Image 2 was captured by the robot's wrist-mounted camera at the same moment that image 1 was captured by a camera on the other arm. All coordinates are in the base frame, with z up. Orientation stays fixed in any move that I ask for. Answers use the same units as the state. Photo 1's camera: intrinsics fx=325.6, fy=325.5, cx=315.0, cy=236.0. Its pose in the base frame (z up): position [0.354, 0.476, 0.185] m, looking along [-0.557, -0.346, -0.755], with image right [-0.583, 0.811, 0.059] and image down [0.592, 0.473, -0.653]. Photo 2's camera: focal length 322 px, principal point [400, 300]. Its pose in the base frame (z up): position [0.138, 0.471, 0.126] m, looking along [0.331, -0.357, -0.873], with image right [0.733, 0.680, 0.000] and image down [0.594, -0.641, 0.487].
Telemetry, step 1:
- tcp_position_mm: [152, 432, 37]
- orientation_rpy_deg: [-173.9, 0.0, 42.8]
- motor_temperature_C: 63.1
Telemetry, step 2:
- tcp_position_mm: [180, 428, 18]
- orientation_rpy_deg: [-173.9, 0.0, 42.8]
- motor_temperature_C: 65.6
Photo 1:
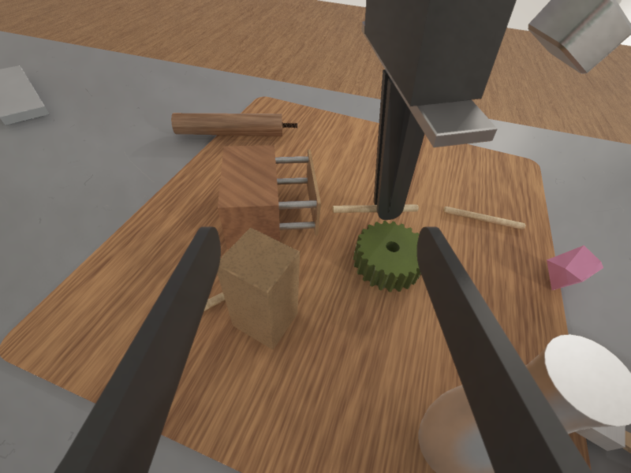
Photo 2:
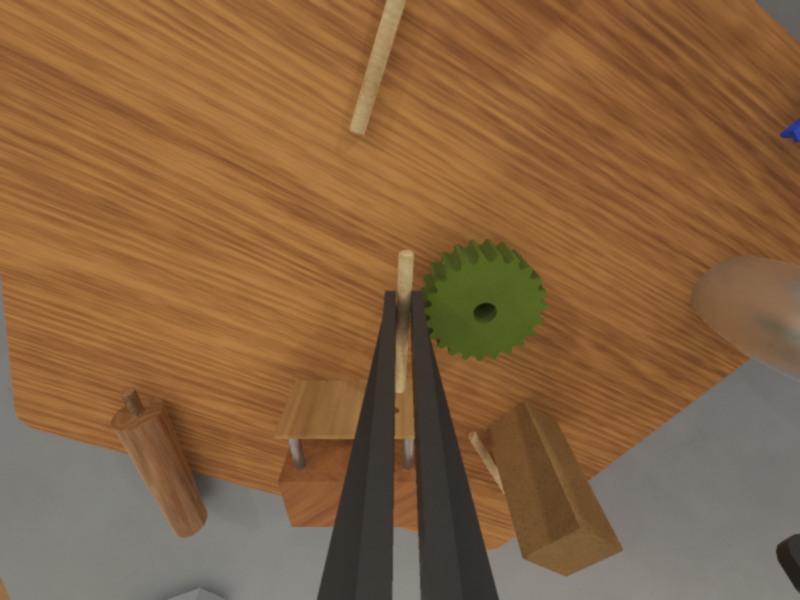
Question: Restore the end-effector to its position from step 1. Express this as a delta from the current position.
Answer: [-28, 4, 19]
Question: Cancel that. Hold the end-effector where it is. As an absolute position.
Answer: [180, 428, 18]
